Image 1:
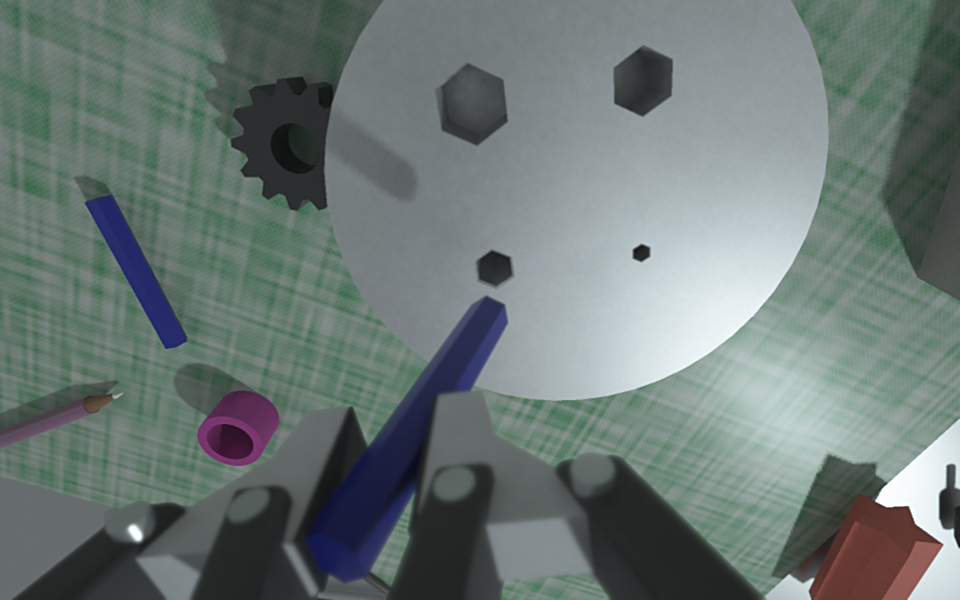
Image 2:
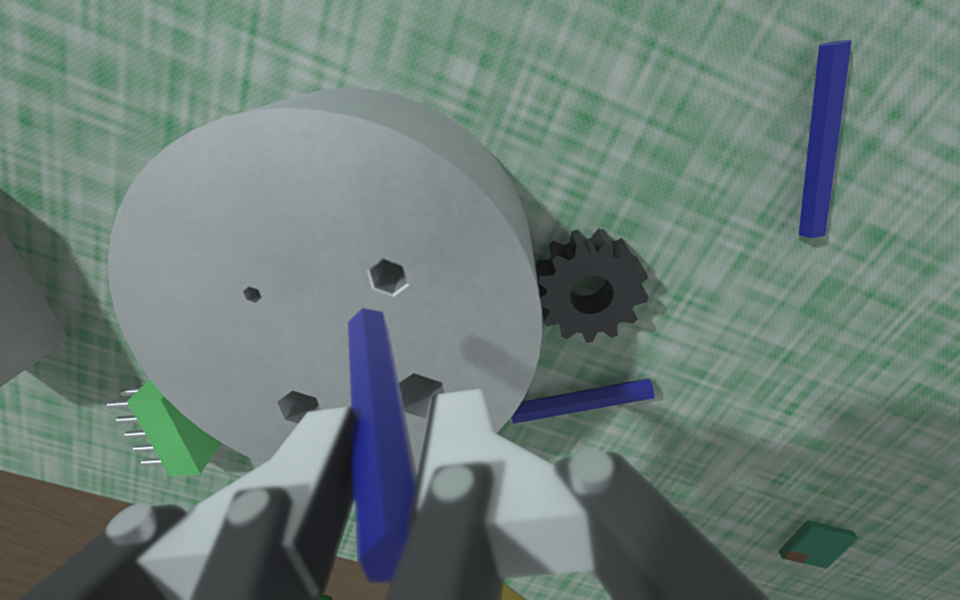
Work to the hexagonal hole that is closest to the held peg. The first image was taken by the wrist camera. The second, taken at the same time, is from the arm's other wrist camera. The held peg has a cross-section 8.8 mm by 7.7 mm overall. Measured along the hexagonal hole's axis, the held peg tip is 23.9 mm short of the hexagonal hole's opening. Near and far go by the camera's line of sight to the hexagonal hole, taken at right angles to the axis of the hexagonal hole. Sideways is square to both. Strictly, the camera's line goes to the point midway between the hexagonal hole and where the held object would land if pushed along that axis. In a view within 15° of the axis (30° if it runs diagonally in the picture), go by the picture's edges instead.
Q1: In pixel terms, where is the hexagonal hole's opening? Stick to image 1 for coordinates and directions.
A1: (494, 269)

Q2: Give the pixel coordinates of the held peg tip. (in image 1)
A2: (489, 313)

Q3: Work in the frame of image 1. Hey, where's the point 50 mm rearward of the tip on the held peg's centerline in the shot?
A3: (369, 501)

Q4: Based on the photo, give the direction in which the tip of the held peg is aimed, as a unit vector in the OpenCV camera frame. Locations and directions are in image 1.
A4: [0.31, -0.46, 0.83]

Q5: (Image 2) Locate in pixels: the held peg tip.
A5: (368, 325)

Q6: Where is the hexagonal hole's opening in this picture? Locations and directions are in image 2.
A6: (387, 277)

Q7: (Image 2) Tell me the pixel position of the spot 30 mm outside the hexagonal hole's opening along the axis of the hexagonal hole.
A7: (358, 340)

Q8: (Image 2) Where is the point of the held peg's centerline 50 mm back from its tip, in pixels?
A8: (389, 503)

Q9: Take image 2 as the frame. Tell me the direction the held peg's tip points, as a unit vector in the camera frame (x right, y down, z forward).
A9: [-0.27, -0.42, 0.87]

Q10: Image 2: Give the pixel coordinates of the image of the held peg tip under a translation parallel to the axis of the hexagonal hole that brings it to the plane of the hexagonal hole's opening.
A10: (390, 277)

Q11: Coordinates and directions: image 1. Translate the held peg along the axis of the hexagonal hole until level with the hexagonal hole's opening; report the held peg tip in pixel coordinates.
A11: (491, 269)

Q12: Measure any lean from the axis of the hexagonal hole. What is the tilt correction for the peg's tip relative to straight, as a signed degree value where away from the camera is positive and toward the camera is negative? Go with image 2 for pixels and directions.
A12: -10°

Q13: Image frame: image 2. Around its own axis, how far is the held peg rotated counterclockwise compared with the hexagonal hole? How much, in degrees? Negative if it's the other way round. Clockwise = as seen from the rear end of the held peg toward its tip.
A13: 2

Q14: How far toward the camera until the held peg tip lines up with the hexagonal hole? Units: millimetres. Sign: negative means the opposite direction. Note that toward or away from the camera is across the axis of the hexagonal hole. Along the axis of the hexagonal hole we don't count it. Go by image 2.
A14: -0.3

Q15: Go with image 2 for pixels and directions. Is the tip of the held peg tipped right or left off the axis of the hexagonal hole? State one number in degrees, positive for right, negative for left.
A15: -14

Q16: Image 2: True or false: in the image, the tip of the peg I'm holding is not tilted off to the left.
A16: False

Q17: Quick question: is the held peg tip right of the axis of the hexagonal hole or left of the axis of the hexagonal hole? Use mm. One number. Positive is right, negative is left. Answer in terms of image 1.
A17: -0.6
